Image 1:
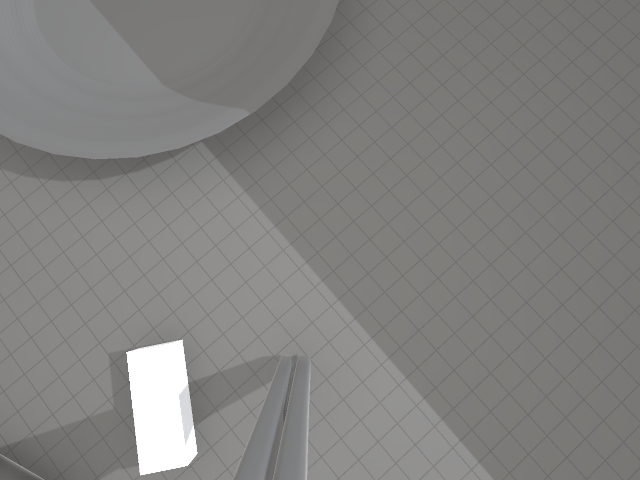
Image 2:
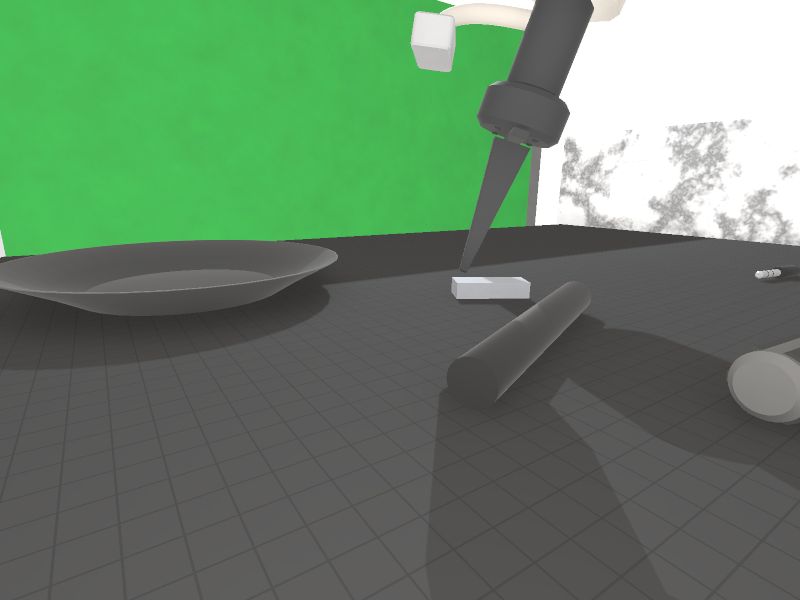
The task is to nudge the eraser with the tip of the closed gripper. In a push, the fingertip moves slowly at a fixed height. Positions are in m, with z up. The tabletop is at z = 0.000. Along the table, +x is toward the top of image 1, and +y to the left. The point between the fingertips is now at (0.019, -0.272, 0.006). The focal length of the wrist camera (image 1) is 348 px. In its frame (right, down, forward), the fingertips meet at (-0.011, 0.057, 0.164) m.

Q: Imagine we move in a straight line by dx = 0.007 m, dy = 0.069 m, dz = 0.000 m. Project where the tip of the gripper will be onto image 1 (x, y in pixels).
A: (151, 345)

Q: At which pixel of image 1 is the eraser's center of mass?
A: (162, 403)

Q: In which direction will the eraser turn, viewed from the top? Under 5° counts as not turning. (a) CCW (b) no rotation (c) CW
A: a
